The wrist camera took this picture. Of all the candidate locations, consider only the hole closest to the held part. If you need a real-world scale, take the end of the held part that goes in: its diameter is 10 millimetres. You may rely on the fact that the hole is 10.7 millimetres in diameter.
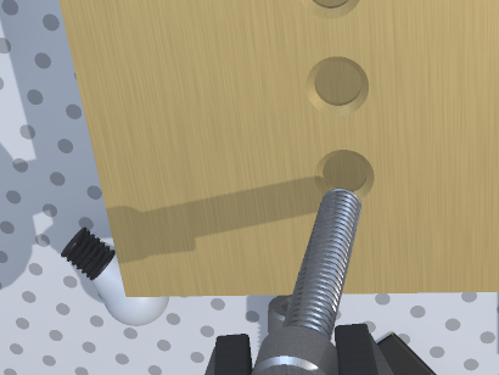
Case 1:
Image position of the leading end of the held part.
(341, 205)
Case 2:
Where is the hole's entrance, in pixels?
(344, 176)
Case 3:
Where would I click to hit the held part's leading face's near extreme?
(344, 187)
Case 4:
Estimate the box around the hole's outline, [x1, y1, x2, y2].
[322, 156, 366, 196]
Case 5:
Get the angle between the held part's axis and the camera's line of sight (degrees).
33
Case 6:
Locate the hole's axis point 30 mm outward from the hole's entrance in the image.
(333, 240)
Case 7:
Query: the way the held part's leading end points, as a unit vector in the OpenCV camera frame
[0.20, -0.58, 0.79]
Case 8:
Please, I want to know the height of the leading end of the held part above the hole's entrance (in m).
0.0079
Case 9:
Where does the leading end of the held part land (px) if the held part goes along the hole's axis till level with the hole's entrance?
(344, 189)
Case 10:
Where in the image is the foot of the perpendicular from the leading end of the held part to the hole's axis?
(341, 192)
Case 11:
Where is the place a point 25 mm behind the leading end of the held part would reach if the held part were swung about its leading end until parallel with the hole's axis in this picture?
(332, 261)
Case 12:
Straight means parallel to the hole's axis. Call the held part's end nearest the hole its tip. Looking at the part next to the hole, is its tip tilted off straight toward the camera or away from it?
Its tip is tilted off toward the camera.
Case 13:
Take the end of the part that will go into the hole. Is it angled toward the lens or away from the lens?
Toward the lens
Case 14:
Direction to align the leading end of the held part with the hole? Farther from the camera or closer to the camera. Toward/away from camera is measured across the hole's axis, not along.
Closer
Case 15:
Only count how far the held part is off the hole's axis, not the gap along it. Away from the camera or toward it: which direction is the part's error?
Away from the camera.
